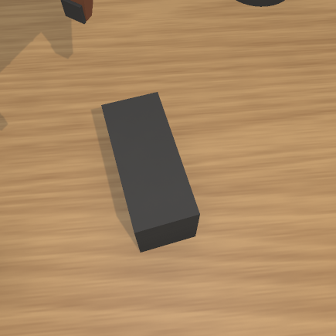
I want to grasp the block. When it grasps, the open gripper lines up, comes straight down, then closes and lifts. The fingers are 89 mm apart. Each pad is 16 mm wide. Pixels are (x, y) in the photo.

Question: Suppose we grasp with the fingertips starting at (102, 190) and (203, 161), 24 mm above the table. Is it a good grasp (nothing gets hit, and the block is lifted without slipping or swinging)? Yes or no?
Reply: Yes
